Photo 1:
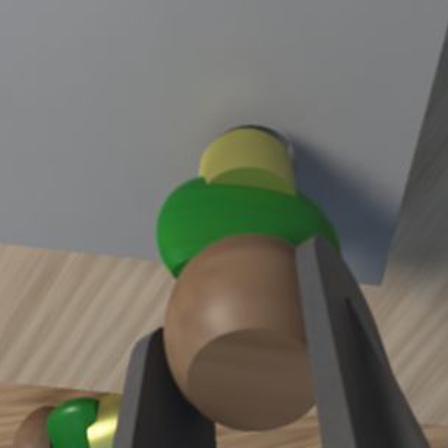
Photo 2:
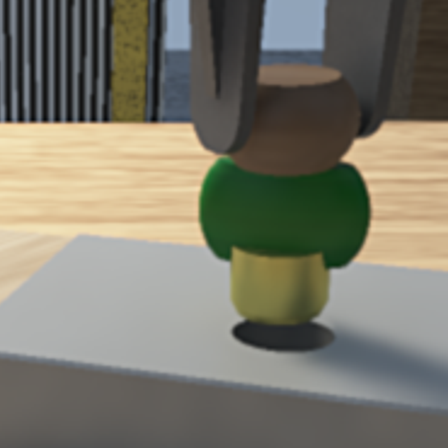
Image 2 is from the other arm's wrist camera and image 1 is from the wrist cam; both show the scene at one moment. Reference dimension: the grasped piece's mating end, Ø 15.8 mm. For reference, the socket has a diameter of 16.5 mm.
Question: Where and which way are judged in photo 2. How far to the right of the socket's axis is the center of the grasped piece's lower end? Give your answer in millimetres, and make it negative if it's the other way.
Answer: -1

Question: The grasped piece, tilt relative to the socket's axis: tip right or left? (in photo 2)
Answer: right

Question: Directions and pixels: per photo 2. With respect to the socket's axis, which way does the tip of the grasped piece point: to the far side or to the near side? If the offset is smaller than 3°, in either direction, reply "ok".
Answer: ok

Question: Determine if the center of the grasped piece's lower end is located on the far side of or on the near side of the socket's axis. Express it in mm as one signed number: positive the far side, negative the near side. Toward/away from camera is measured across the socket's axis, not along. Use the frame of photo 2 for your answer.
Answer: +3

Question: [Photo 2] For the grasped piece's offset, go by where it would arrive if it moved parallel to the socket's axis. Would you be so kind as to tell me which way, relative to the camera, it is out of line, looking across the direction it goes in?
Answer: Away from the camera
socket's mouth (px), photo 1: (250, 166)
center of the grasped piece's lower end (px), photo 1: (245, 162)
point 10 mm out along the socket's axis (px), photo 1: (254, 206)
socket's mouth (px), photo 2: (283, 333)
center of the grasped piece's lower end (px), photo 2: (278, 309)
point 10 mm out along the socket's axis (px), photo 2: (288, 273)
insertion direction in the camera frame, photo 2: [-0.01, 0.88, 0.48]
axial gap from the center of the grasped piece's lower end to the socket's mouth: 3 mm
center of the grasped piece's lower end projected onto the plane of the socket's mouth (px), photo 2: (277, 327)
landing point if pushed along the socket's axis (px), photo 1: (244, 152)
